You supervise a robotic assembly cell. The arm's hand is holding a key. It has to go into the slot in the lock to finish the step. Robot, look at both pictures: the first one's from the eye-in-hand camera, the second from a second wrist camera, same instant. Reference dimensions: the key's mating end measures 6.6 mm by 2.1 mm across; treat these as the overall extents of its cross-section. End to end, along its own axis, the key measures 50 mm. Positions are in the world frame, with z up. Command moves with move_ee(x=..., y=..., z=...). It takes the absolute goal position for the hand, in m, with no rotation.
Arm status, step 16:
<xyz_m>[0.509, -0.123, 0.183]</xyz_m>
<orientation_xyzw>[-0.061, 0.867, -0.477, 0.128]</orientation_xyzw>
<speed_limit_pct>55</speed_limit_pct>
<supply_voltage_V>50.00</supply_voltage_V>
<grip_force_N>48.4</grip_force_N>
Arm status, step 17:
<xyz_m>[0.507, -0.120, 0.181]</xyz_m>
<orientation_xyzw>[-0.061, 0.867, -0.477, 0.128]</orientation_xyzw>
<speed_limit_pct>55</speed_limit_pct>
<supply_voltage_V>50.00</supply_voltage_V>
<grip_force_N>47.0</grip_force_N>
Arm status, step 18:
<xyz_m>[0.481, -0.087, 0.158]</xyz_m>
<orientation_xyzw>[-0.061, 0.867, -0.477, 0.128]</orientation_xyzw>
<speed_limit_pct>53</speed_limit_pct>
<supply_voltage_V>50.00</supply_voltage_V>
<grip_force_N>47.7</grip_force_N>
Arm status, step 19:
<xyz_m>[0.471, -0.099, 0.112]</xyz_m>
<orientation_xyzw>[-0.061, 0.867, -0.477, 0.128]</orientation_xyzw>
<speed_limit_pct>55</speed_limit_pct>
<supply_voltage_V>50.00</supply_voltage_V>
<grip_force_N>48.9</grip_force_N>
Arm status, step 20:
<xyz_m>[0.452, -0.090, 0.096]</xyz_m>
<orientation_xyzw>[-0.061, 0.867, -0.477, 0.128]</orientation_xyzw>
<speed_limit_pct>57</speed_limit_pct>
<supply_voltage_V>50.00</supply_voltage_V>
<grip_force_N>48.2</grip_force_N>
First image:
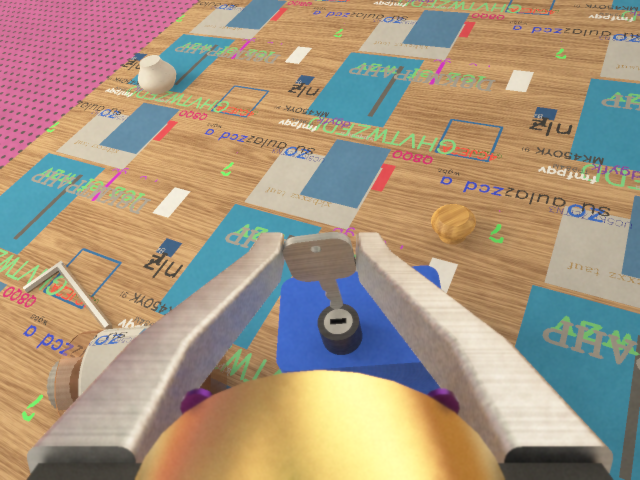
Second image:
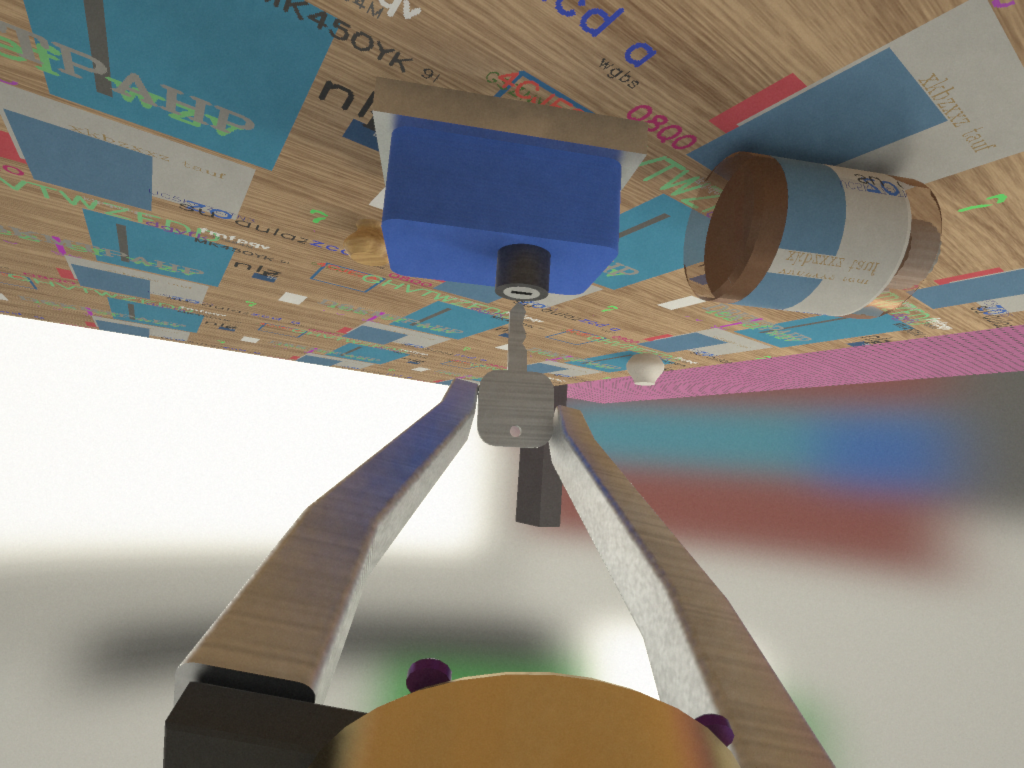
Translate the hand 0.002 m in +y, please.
move_ee(x=0.452, y=-0.088, z=0.096)
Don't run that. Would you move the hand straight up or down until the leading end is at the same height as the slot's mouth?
move_ee(x=0.452, y=-0.090, z=0.094)
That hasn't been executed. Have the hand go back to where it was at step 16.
move_ee(x=0.509, y=-0.123, z=0.183)
